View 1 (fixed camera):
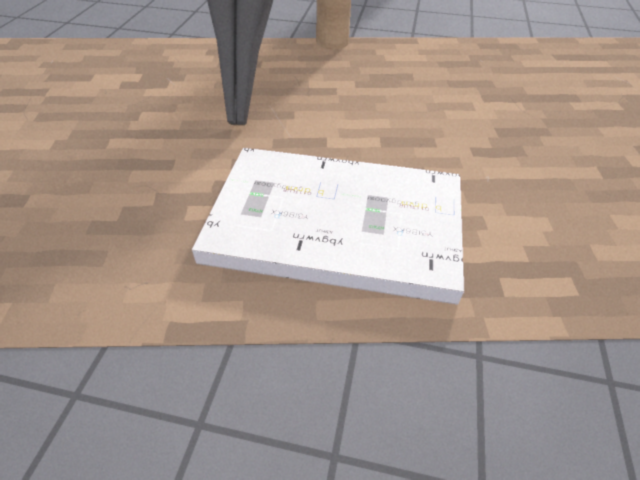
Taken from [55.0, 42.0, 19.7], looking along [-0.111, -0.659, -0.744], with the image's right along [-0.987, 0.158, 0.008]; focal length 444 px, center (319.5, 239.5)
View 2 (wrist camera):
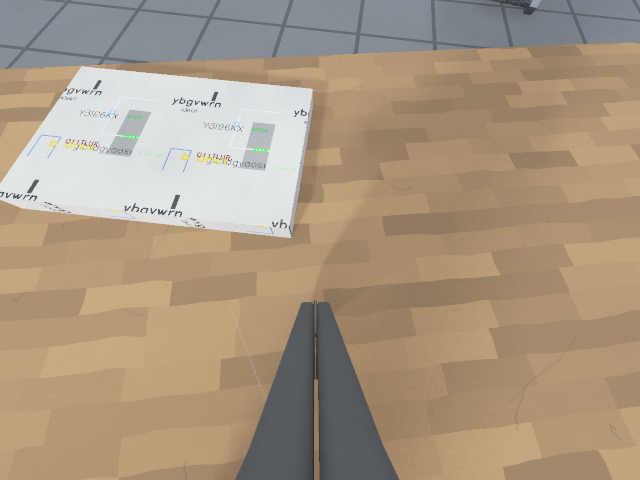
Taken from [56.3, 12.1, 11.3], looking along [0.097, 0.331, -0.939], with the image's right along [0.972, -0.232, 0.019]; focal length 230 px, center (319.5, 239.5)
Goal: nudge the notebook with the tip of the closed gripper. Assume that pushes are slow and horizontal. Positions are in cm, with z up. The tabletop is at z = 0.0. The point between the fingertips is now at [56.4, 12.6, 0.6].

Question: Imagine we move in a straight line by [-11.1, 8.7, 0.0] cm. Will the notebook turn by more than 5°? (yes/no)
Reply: yes

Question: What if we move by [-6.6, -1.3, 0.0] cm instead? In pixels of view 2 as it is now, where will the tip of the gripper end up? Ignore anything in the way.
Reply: [160, 385]
